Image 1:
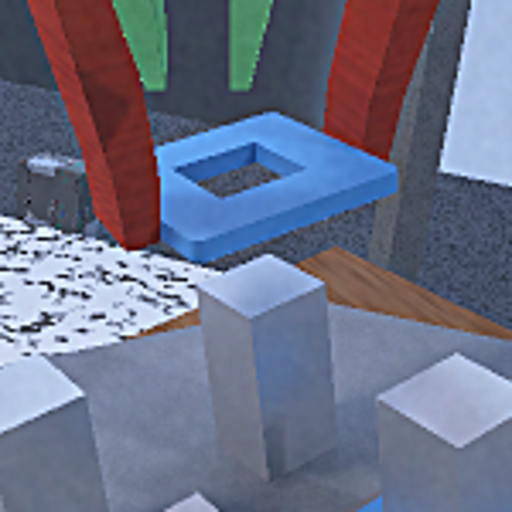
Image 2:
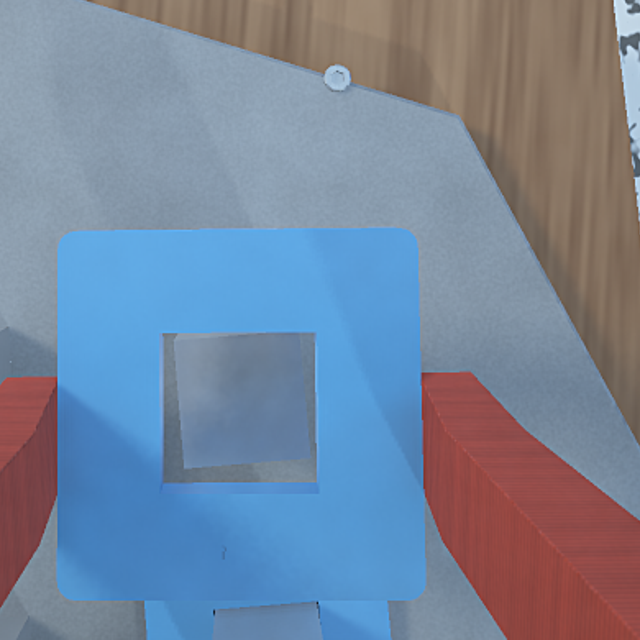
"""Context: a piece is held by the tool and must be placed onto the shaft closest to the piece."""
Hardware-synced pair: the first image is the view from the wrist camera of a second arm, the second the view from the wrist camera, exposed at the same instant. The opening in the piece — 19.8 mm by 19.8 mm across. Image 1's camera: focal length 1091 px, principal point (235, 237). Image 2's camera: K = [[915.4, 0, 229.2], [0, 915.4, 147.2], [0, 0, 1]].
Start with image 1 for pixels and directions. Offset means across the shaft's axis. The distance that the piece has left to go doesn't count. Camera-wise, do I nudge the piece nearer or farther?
nearer

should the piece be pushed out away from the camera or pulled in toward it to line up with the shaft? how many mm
pulled in toward the camera, 3.0 mm

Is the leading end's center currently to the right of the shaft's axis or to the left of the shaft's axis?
left

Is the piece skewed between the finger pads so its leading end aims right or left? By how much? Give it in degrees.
Can't tell exactly from this view: probably between 15° left and 24° right. A closer look or another angle would help.

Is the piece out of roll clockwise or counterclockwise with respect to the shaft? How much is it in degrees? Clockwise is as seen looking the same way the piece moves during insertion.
clockwise, 4°

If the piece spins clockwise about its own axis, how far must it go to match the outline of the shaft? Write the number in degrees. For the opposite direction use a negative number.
-4

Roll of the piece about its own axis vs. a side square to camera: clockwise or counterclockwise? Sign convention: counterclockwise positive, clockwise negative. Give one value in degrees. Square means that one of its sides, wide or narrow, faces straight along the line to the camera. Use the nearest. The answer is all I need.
29
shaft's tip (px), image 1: (259, 284)
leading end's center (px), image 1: (240, 190)
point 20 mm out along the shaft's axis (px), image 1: (250, 196)
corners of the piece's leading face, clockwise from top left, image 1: (90, 189), (274, 130), (403, 191), (197, 267)
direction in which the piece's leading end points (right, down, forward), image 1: [0.11, 0.89, 0.44]
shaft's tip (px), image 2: (241, 399)
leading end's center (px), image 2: (239, 404)
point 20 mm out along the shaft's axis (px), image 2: (239, 431)
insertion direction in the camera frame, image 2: [0.03, 0.07, 1.00]
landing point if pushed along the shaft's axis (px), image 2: (241, 376)
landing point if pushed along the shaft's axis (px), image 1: (251, 278)

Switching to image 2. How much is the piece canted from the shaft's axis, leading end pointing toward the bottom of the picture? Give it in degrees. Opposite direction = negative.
0
